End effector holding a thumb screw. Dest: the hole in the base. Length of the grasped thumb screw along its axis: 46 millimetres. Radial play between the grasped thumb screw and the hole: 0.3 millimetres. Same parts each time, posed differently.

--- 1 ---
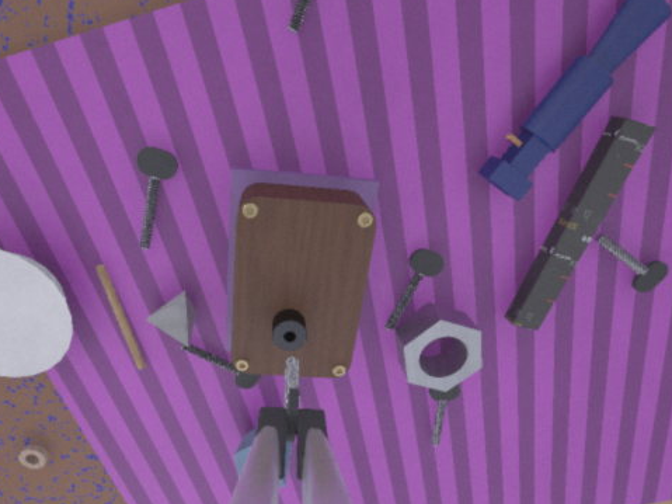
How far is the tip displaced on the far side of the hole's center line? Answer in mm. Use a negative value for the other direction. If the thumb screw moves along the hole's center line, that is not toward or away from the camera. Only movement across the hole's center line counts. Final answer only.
1.5

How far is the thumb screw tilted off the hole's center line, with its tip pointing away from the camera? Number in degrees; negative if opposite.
9

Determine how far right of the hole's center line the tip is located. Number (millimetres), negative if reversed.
0.2

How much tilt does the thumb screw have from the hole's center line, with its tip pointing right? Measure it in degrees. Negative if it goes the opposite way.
2

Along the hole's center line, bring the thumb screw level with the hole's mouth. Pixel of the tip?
(290, 339)

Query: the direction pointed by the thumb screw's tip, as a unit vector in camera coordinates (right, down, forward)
[0.01, -0.33, 0.94]

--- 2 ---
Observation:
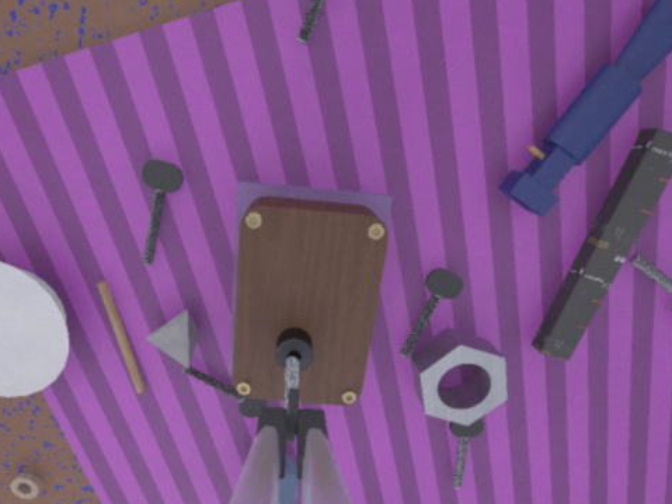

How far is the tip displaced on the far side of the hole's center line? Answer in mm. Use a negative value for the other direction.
2.1

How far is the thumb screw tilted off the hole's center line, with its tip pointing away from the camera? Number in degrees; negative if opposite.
3

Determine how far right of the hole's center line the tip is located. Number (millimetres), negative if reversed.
-0.8

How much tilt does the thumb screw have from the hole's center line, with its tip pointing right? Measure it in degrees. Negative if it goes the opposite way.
0

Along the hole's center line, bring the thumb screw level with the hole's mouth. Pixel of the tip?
(292, 361)

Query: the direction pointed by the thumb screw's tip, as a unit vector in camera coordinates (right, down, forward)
[0.01, -0.33, 0.94]

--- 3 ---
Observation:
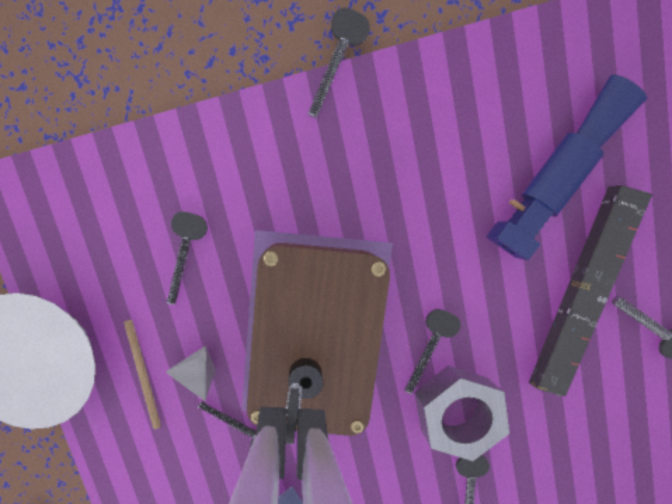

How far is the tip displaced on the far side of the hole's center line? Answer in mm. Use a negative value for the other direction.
-1.9

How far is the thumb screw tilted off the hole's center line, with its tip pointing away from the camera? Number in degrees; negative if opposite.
9

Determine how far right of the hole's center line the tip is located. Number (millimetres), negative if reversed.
-4.4

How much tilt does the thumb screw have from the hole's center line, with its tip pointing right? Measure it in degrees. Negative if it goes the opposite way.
1

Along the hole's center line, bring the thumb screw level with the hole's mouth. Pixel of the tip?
(295, 378)

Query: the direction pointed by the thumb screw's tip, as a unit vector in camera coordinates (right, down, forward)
[0.04, -0.07, 1.00]
